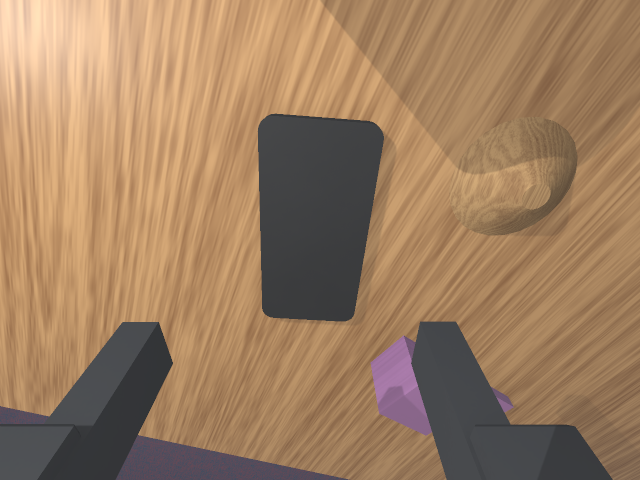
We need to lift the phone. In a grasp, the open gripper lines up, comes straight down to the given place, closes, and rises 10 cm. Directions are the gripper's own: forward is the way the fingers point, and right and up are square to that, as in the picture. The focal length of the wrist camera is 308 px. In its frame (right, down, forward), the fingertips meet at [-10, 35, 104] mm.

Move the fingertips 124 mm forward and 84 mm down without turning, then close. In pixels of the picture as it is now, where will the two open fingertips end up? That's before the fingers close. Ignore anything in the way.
[257, 297] and [359, 297]

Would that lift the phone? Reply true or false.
true
